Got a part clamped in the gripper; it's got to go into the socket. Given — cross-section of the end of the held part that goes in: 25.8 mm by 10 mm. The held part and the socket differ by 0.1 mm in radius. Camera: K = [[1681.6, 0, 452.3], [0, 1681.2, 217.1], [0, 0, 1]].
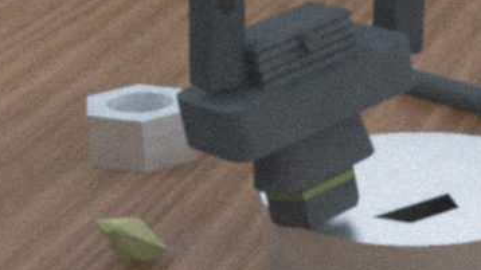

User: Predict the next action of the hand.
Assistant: Tilt the part's top 9 degrees right and 2 degrees to the far side, pivoting on its tip. Shift the part 25 mm right and 6 mm to the far side. Then slide it straight in.
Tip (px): (324, 213)
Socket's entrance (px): (422, 210)
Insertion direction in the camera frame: [0.00, 0.93, 0.38]
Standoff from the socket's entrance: 2 mm
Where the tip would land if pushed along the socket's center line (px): (324, 221)
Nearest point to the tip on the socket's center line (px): (422, 202)
